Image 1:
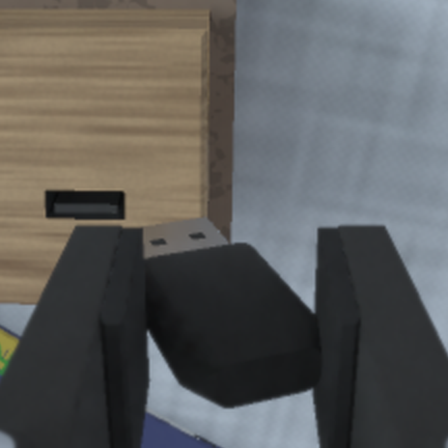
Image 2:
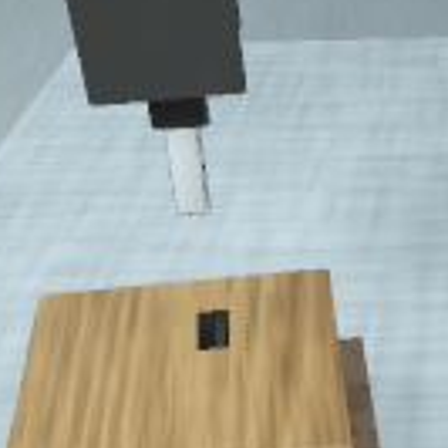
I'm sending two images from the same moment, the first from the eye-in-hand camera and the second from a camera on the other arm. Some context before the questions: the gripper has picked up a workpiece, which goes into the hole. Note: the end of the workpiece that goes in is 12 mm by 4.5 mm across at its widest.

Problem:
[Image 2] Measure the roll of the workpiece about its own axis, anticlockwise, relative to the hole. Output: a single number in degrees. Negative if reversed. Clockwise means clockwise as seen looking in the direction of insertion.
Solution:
+1

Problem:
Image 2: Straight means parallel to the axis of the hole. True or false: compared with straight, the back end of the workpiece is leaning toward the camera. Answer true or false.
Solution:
false

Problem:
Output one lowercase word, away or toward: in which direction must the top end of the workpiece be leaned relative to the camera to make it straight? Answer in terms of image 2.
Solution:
toward

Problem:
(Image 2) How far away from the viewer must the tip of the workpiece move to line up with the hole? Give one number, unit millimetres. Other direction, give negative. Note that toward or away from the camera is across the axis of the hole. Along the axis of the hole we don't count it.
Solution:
-12.9

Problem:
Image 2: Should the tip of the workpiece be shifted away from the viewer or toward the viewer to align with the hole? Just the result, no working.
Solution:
Toward
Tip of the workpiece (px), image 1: (165, 237)
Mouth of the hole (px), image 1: (84, 205)
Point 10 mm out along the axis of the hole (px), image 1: (74, 232)
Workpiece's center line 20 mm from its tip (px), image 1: (215, 305)
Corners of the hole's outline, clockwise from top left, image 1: (43, 189), (125, 191), (125, 220), (45, 218)
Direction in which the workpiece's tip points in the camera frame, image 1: [-0.35, -0.37, 0.86]
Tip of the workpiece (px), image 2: (194, 213)
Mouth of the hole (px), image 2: (213, 329)
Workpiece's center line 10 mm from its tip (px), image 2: (184, 142)
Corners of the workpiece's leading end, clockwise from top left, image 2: (176, 215), (181, 213), (211, 210), (208, 213)
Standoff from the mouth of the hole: 12.5 mm
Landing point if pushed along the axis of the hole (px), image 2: (208, 291)
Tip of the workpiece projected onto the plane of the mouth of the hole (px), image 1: (170, 201)

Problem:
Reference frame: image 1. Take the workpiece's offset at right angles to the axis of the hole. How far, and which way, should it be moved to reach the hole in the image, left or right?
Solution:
12.3 mm left

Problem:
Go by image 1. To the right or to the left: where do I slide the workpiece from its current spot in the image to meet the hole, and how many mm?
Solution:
To the left, 12.3 mm

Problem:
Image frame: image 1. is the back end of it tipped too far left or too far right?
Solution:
right

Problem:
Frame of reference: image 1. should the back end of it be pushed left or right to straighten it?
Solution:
left
